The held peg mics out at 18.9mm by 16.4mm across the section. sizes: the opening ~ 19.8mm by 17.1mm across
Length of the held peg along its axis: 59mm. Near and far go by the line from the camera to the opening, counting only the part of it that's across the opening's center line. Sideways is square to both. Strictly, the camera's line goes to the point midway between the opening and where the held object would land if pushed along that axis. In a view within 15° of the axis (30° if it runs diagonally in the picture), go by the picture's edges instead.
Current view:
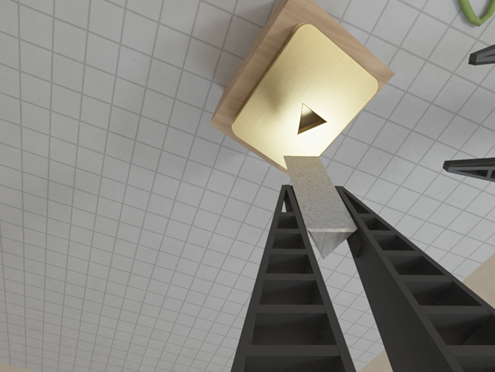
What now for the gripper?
Tilt the held peg's back end 2 degrees left and 5 degrees to the near side, pivoting on its tip. Twist it 32 degrees clockwise, as seen from its back end. Move the held peg 15.1 mm right and 3.7 mm to the near side. Then slide it straight in.
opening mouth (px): [309, 120]
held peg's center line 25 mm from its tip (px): [309, 190]
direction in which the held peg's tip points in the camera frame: [-0.03, -0.56, 0.83]
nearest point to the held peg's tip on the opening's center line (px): [323, 147]
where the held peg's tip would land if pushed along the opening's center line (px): [289, 134]
